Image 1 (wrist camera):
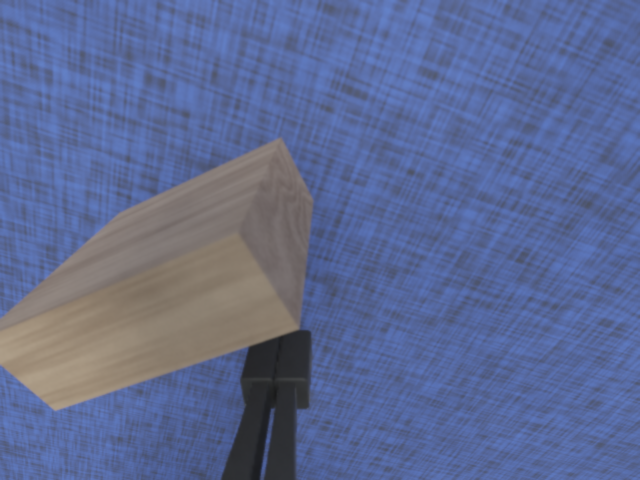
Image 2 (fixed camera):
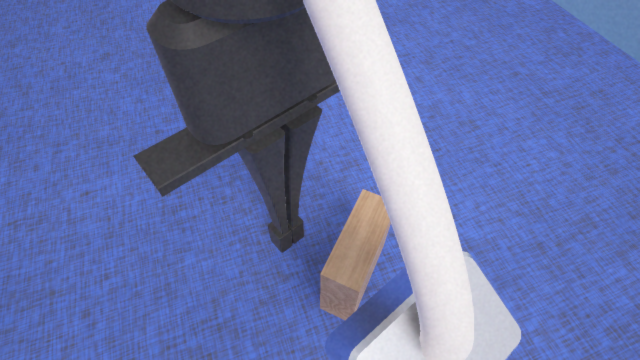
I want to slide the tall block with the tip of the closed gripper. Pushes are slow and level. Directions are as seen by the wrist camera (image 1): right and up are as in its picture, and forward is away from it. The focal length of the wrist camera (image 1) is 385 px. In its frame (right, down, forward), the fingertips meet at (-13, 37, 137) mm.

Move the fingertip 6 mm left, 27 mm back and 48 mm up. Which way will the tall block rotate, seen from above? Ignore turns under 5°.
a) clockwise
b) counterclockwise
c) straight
b
